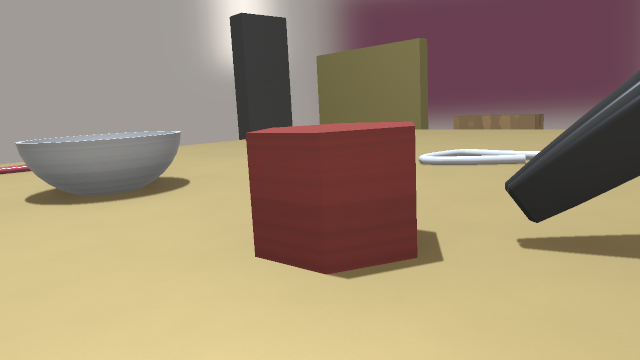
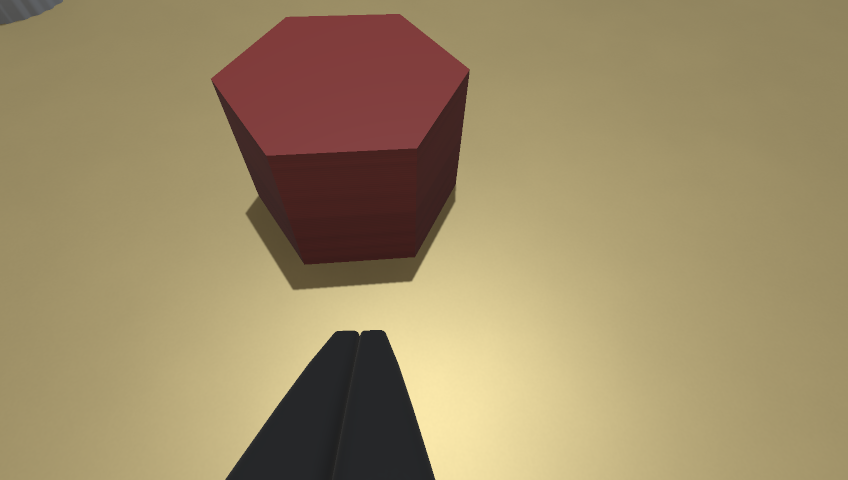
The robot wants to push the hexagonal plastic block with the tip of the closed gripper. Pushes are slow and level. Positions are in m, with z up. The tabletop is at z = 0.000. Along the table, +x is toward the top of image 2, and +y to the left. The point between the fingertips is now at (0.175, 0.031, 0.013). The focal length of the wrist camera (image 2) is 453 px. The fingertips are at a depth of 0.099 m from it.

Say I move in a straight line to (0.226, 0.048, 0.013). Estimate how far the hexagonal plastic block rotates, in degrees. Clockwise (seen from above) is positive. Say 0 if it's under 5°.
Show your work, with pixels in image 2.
The push goes from (361, 357) to (314, 184).
In image 2, it goes mostly up.
The center of mass is at (352, 139). Projected to the push's height, it's at (354, 159).
The push's line passes left of the center of mass.
Pushing up, left of the center of mass, turns it clockwise.
Answer: 18

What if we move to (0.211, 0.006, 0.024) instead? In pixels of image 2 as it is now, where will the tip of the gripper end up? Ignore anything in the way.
(467, 202)

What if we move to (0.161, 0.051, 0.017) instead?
(248, 423)

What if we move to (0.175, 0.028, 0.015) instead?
(371, 355)

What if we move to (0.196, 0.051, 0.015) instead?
(284, 273)
